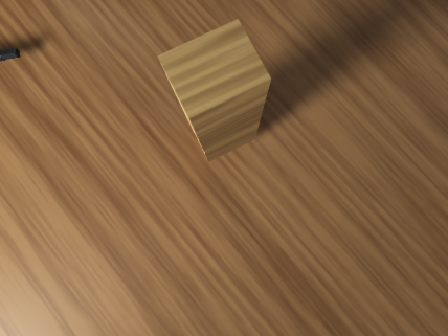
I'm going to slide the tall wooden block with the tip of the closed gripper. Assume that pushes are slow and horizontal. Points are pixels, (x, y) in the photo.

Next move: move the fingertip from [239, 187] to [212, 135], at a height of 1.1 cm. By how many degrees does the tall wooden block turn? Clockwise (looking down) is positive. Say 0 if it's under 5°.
38
